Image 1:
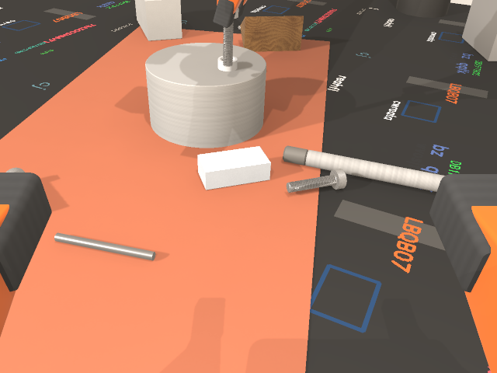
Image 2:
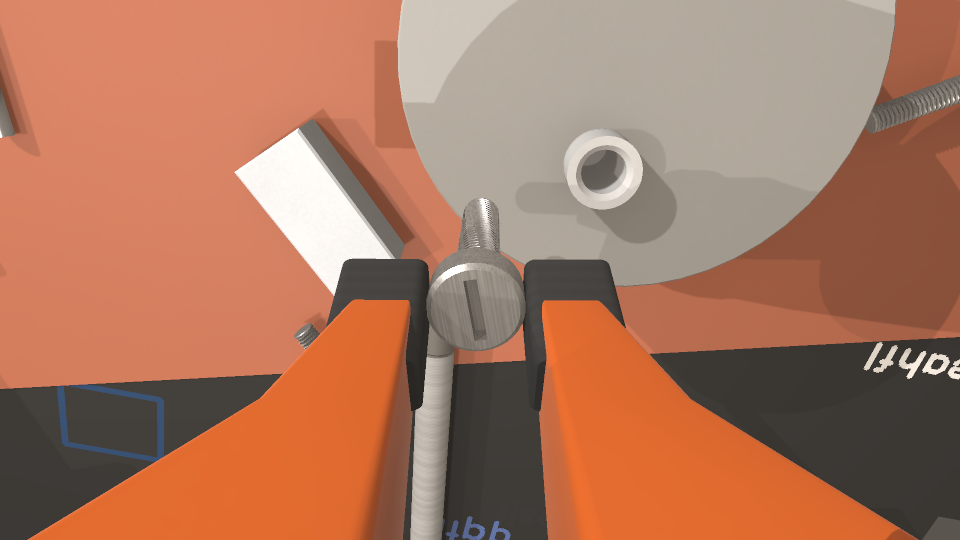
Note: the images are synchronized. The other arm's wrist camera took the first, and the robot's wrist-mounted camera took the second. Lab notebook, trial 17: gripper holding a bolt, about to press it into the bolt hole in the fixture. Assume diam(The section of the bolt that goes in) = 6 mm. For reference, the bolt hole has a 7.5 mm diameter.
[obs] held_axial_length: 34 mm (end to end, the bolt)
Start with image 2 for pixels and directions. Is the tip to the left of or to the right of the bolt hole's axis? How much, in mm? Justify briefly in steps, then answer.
Tip at [481, 214], bolt hole at [604, 173]
Gap along the axis ≈ 3.9 mm
Pushed straight in, it lands at [481, 206]
Its miss has a component of 127.7 px to the left
Scale that way ≈ 6.02 px/mm
Offset = 127.7 / 6.02 = 21.2 mm
Answer: 21.2 mm left
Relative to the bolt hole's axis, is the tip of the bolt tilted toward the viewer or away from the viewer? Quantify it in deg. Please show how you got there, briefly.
If it were straight, the bolt would be seen about 19° from end-on
It's seen about 19° from end-on
Its back end leans 19 - 19 = 0°
Answer: 0 deg
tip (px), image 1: [227, 65]
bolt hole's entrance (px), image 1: [227, 58]
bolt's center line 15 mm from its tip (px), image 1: [228, 40]
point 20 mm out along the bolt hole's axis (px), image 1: [228, 27]
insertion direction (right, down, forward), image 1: [-0.03, 0.82, 0.56]
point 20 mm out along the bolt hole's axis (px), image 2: [629, 212]
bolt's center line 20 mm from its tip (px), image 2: [478, 263]
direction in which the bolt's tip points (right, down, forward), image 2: [0.02, -0.41, 0.91]
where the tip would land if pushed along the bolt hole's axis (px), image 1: [227, 71]
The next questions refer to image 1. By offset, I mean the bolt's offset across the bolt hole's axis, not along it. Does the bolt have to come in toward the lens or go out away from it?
out
